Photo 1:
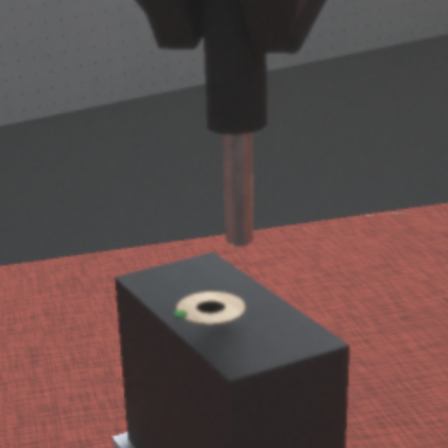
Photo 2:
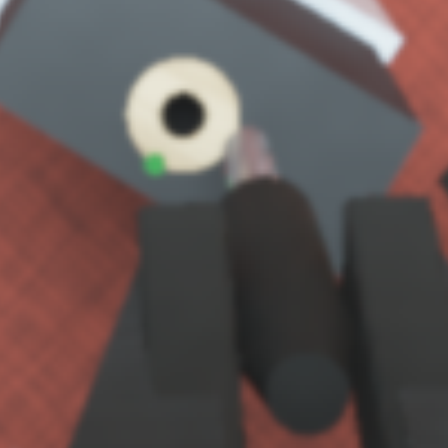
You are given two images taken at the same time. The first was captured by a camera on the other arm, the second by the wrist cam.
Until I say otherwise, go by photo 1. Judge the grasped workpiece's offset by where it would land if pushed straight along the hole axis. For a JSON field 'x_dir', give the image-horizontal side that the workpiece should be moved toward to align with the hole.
left

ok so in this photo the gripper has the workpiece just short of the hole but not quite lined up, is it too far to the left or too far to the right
too far to the right

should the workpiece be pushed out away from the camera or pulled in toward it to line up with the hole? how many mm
pushed out away from the camera, 2.2 mm

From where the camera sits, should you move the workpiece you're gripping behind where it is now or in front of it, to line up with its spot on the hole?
Behind

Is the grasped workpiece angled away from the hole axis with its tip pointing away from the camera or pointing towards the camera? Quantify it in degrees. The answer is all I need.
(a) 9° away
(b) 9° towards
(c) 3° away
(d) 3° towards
c

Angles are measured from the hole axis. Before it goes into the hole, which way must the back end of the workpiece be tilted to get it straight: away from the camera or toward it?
The back end must be tilted 3° away from the camera.

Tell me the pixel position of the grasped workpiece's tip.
(239, 242)

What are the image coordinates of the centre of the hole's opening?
(210, 307)

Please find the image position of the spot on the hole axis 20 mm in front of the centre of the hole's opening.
(206, 184)

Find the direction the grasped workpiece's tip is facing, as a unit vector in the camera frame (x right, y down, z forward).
[0.11, 0.88, 0.47]

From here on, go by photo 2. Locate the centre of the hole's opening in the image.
(183, 115)

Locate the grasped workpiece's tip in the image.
(244, 147)

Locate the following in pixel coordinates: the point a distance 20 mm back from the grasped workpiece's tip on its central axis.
(267, 237)

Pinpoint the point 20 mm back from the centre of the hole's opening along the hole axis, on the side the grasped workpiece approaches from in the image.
(191, 181)

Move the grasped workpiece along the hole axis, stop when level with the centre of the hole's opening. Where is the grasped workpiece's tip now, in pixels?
(236, 111)

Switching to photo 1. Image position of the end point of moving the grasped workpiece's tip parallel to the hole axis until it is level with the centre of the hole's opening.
(241, 313)
